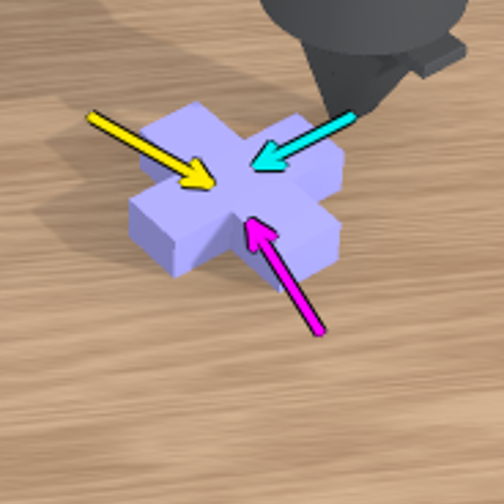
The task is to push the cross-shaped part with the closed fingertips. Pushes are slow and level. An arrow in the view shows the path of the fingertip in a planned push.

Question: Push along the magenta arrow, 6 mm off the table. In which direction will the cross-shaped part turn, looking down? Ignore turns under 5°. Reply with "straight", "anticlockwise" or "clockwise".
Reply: straight
